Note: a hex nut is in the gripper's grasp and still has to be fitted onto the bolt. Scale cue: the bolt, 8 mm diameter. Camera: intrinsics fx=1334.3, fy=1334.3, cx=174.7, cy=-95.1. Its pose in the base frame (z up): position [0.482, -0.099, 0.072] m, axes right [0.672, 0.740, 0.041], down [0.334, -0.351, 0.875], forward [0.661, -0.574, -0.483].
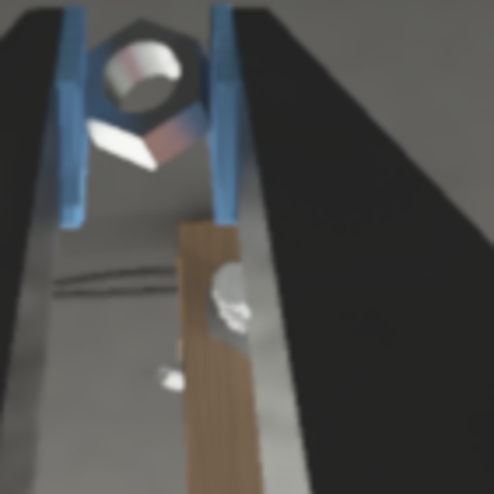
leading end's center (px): (155, 107)
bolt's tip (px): (235, 284)
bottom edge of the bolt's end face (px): (236, 308)
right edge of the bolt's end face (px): (258, 284)
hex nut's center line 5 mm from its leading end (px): (144, 85)
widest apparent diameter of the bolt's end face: 47 px
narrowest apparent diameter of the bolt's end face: 46 px
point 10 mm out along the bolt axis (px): (230, 270)
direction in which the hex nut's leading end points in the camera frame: [0.24, 0.58, 0.78]
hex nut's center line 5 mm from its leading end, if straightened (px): (149, 90)
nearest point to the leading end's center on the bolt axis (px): (176, 107)
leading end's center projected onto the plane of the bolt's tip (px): (221, 284)
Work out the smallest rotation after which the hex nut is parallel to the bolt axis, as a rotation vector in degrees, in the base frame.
[5, 7, -7]
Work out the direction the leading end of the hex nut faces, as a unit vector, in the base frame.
[0.87, -0.47, 0.14]
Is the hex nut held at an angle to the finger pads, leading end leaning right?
yes
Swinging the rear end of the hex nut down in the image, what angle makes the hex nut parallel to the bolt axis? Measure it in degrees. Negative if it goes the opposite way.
8
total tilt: 11°
